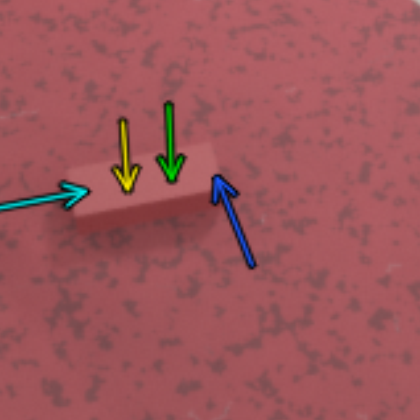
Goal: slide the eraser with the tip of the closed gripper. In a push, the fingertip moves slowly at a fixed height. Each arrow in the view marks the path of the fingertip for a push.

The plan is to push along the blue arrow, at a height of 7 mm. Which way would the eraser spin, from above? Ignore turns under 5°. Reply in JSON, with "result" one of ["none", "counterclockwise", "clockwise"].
{"result": "counterclockwise"}
